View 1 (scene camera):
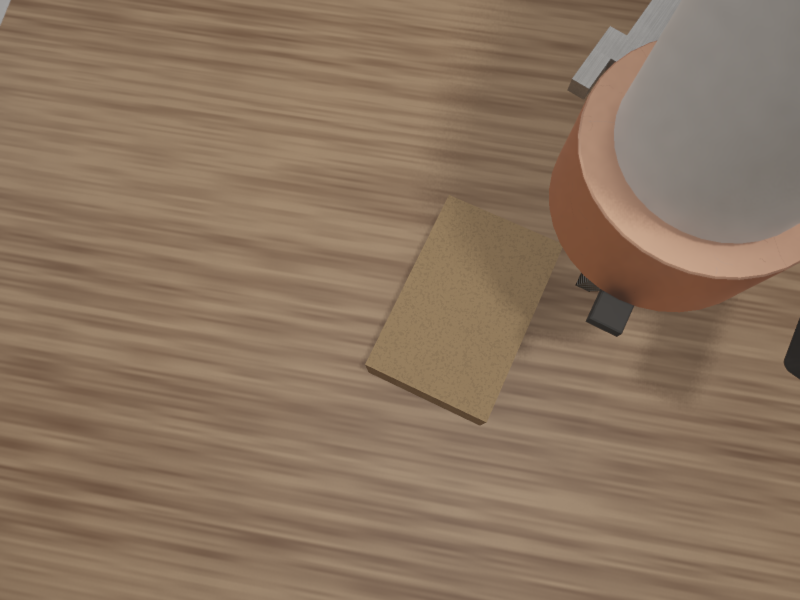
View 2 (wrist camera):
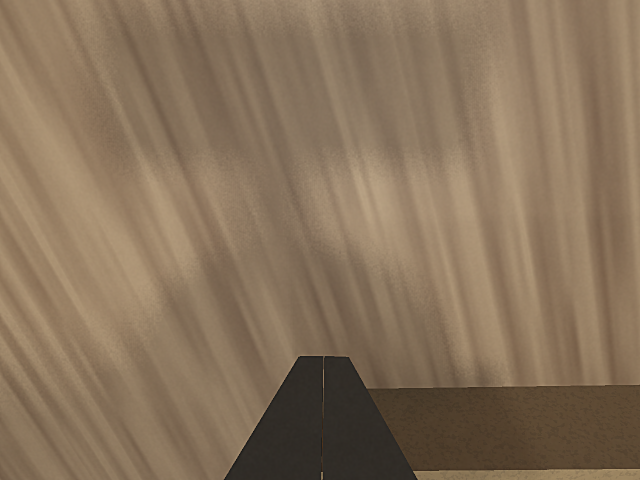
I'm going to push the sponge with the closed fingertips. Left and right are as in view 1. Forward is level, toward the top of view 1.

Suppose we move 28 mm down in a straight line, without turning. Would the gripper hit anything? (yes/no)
yes
